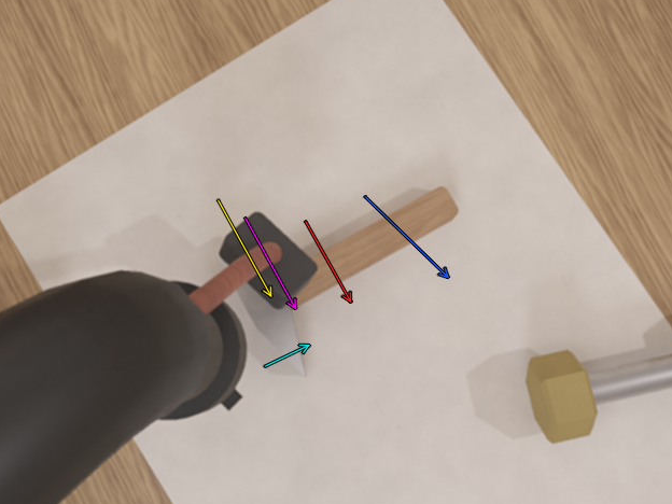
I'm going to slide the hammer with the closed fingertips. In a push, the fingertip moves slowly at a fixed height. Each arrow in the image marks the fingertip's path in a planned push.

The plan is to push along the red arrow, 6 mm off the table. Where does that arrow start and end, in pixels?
From [305, 221] to [350, 301]

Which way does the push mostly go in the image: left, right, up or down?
down

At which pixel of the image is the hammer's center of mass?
[271, 294]

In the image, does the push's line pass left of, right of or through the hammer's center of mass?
Right of it

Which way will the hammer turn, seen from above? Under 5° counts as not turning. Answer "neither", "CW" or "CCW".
CW
